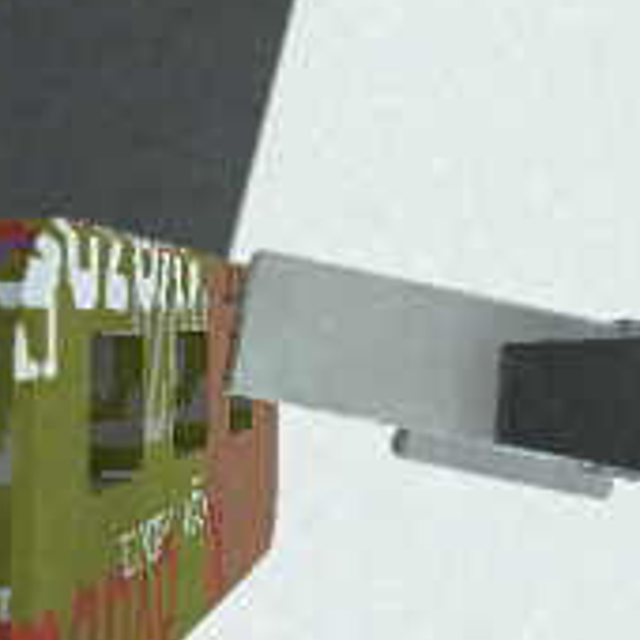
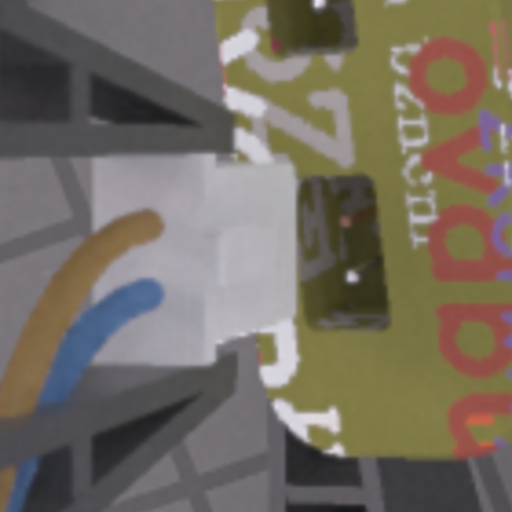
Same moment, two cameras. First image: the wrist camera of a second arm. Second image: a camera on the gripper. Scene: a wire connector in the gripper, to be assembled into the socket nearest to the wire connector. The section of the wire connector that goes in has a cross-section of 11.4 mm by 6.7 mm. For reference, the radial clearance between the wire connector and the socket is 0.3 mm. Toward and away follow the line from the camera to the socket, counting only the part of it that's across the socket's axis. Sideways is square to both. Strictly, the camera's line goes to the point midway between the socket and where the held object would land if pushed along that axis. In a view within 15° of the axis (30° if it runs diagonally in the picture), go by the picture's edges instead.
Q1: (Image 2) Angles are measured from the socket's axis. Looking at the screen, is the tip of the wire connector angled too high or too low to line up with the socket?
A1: Too low
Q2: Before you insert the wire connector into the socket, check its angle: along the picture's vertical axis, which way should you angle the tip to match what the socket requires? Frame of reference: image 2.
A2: Up
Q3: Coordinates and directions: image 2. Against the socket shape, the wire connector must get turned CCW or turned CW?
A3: CCW
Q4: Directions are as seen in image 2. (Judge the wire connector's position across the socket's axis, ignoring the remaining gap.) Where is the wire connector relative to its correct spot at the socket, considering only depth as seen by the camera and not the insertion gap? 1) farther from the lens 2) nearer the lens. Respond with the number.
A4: 1
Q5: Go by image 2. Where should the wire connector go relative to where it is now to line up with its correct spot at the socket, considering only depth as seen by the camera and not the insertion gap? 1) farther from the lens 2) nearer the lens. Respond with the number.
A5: 2
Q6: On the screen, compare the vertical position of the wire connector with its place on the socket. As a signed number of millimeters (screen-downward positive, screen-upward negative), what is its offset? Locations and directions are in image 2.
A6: -3.6 mm
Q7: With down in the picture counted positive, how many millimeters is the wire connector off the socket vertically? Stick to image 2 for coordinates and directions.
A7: -3.6 mm
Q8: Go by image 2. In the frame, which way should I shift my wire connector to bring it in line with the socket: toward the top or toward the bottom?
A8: bottom
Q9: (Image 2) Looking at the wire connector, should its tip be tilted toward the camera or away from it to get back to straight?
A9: toward
